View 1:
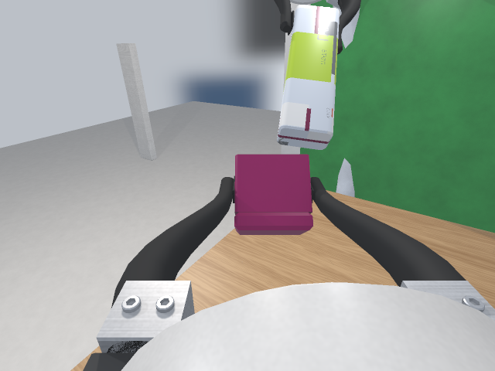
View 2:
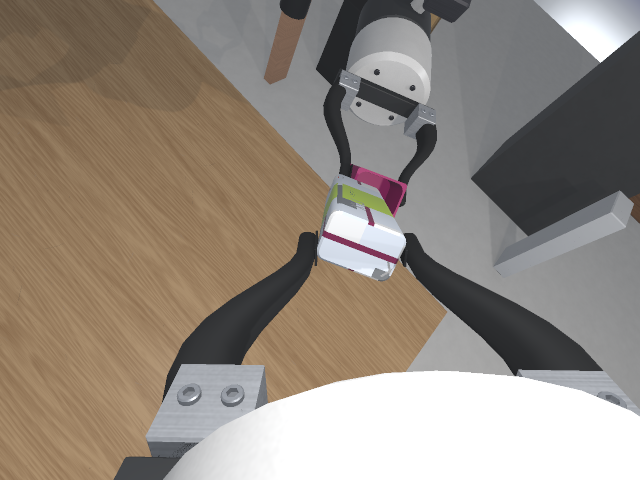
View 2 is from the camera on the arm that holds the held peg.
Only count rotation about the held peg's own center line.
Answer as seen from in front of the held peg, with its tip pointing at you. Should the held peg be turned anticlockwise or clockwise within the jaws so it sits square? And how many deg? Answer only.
Clockwise, 20.6 degrees
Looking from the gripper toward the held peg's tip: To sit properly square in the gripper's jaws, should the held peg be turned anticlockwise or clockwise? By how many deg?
Anticlockwise, 20.6 degrees
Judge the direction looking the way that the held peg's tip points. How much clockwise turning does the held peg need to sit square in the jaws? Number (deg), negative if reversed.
-20.6
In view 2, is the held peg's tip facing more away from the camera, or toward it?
Away
